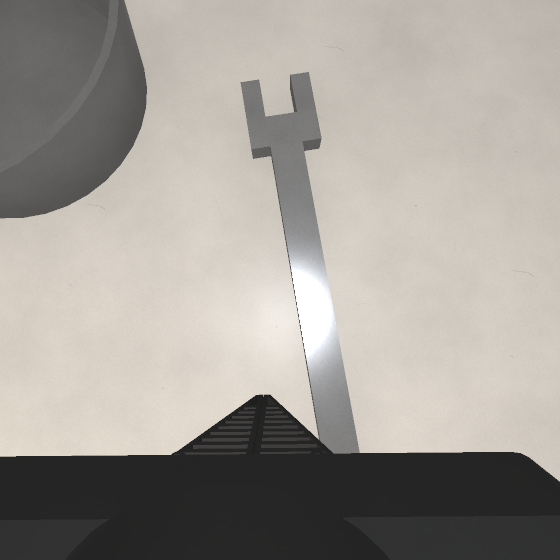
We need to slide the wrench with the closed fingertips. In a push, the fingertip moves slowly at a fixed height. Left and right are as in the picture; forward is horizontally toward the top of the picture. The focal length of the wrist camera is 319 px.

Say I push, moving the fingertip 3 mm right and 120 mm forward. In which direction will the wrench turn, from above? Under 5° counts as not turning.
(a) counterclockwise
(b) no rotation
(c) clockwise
b

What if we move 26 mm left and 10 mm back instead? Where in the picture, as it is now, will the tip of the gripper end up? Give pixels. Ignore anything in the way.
(204, 424)
